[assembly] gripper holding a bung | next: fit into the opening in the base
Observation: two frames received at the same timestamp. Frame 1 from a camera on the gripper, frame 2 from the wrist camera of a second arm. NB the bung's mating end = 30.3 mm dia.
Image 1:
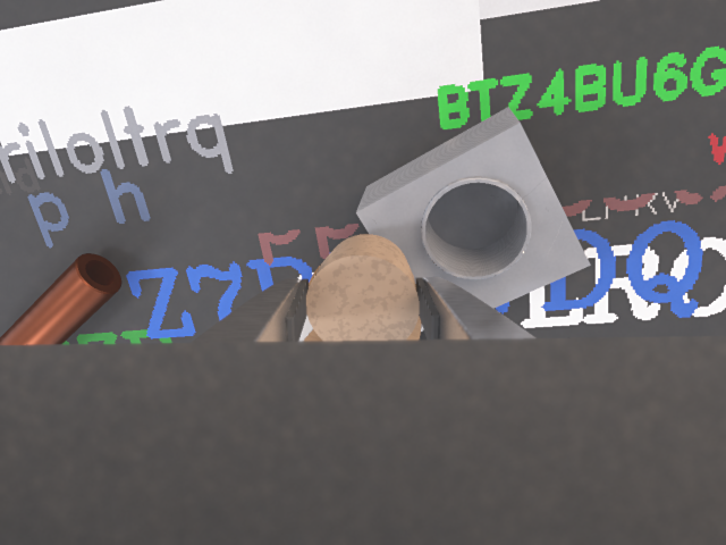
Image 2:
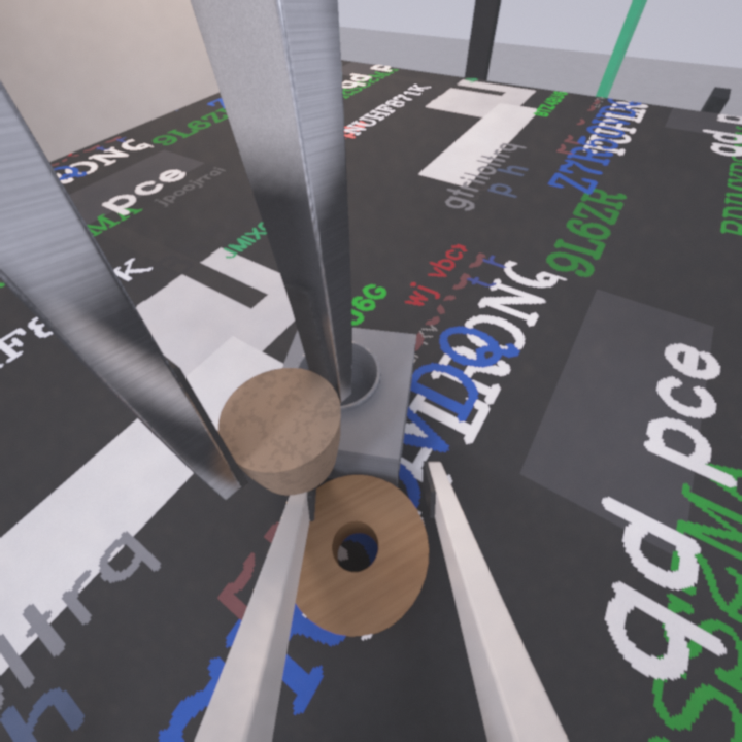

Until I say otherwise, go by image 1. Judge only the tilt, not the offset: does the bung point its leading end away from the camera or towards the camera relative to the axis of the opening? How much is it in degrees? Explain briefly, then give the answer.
If it were straight, the bung would be seen about 25° from end-on
It's seen about 25° from end-on
Its back end leans 25 - 25 = 0°
=> 0°

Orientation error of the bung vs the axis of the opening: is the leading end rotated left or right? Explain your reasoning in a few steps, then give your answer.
Leading end at (367, 272)
20 mm back along its center line: (363, 301)
If it were straight, that would be at (359, 301)
The difference has a component of 3.3 px right
At about 3.46 px/mm, that's 3.3 / 3.46 = 1.0 mm
Its back end leans asin(1.0 / 20) = 3° that way, so its leading end points left
=> Left

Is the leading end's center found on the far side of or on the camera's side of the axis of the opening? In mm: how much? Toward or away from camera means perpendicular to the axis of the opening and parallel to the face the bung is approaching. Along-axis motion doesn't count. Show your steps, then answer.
Image 1: leading end at (367, 272), opening at (475, 231)
Image 2: leading end at (295, 453), opening at (337, 371)
Let g be the gap along the axis, d the offset away from image 1's camera, and s the offset to the right in image 1
s ≈ -32.5 mm
In image 1 it looks 7.1 mm out along the axis: 0.35 g + 0.9 d + 0.24 s = 7.1
In image 2 it looks -23.1 mm out along the axis: 0.6 g - 0.65 d + 0.46 s = -23.1
Solving: g = 3.1 mm, d = 15.4 mm
=> 15.4 mm to the far side
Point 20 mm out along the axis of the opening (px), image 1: (479, 256)
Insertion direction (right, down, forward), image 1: [0.13, -0.41, 0.90]
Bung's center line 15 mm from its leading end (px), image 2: (286, 430)
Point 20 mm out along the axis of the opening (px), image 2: (330, 336)
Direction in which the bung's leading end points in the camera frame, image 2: [0.00, 0.62, 0.78]
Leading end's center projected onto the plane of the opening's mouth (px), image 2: (297, 457)
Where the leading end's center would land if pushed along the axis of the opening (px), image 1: (368, 269)

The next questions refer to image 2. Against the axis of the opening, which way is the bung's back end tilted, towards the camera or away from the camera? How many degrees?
1° away

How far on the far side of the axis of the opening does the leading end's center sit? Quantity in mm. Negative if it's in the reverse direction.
-28.6

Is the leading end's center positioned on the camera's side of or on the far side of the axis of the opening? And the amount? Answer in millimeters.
28.6 mm to the camera's side
